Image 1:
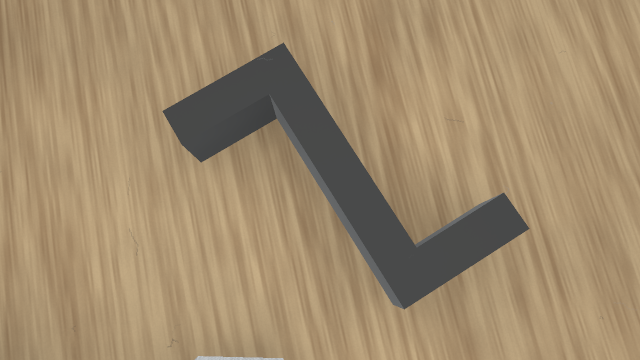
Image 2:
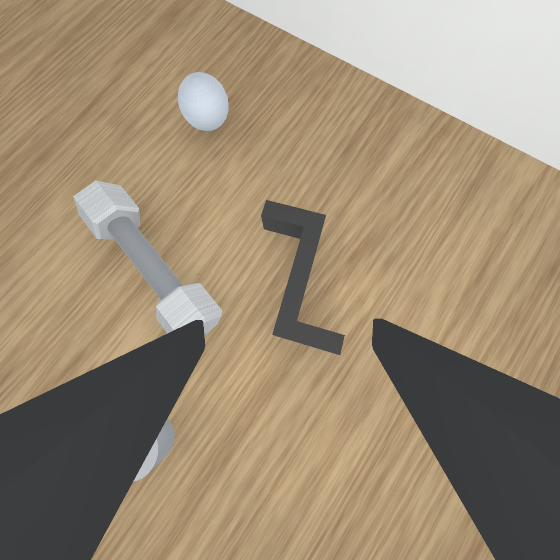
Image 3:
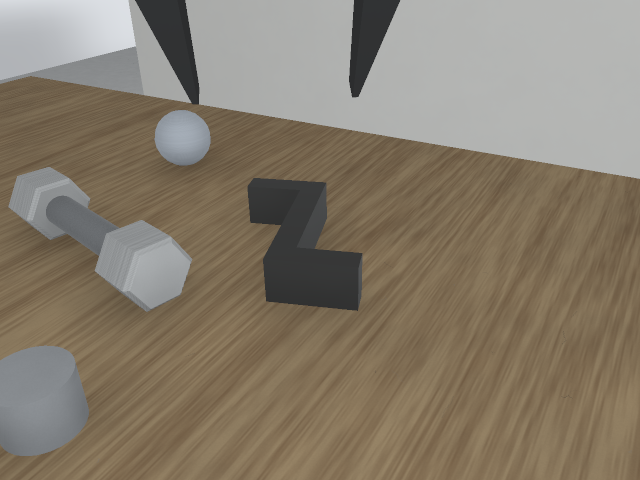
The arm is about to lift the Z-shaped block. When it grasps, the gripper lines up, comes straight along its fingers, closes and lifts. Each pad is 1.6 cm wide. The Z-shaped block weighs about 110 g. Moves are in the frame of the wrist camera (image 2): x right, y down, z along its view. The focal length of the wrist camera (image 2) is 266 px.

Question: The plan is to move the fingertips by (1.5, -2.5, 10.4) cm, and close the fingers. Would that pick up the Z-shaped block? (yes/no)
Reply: no
